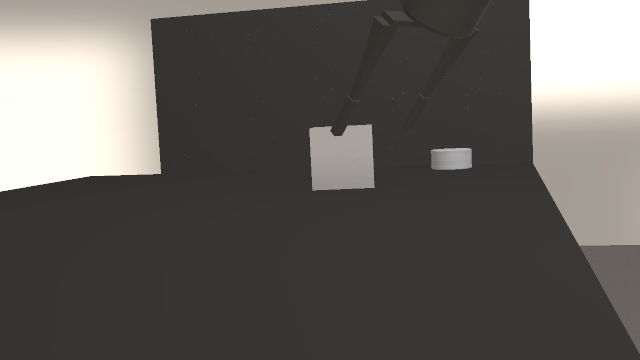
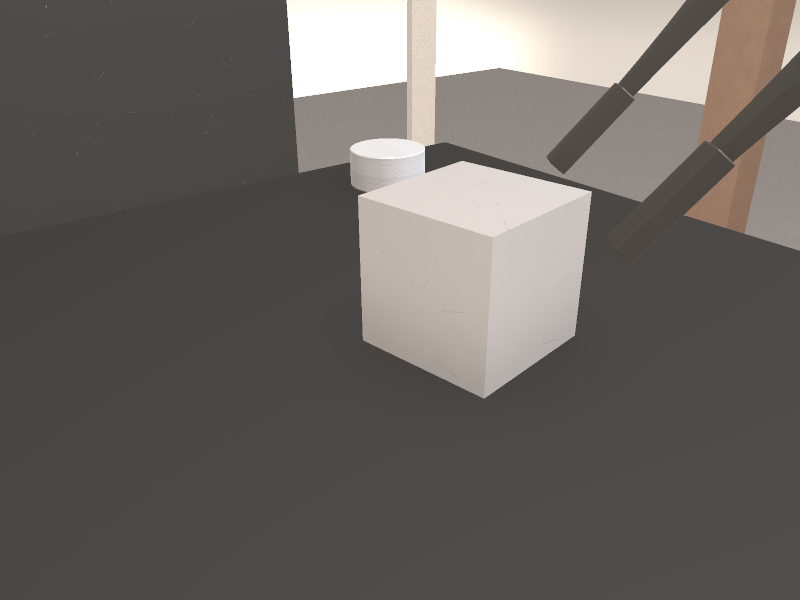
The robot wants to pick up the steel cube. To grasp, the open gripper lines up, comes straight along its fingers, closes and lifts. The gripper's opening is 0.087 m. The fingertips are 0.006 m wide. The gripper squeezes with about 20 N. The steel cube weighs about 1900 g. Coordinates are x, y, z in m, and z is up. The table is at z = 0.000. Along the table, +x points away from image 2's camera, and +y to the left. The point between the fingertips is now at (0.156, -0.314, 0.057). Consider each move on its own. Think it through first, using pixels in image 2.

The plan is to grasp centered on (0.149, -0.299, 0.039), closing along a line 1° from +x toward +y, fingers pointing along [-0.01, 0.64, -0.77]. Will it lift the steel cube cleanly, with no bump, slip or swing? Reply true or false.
Open fingertips: (522, 212) and (566, 302)
Their height above the table: 0.039 m
Way in: clear.
The fingers overlap it by 0.029 m from their tips.
They meet a corner or a slope.
That's too steep for friction to hold.
Answer: false

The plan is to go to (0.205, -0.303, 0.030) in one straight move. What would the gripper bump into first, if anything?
Path of the gripper's tip: (581, 201) to (526, 222)
Height above the table: 0.057 m to 0.030 m
After 0.034 m, a finger hits the steel cube at (564, 248).
Answer: The steel cube
